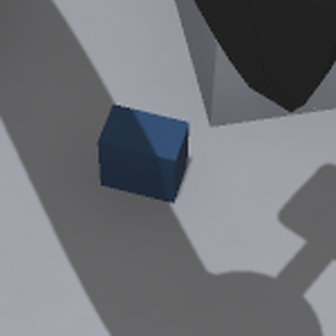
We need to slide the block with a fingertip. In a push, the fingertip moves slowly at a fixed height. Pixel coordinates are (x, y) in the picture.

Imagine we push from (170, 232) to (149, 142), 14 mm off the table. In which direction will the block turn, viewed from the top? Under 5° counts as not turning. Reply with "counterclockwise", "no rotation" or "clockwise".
counterclockwise
